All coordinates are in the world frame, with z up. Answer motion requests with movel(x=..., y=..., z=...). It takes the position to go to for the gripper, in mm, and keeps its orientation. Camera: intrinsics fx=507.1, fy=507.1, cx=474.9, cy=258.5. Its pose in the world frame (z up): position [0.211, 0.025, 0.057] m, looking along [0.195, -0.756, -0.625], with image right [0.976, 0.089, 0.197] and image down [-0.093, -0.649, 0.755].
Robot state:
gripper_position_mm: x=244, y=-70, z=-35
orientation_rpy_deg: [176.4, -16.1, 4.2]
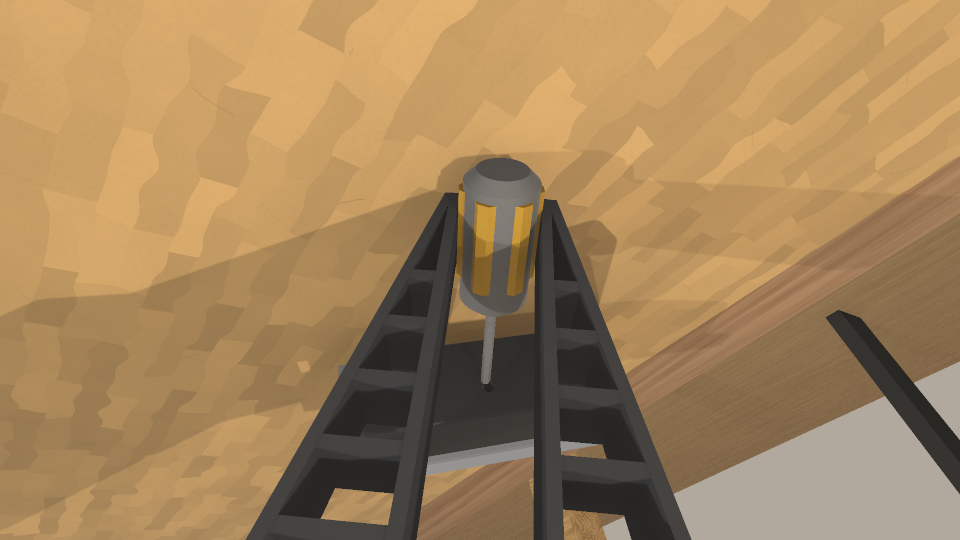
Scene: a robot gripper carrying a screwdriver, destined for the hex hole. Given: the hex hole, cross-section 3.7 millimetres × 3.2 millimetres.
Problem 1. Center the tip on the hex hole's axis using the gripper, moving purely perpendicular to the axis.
movel(x=245, y=-70, z=-33)
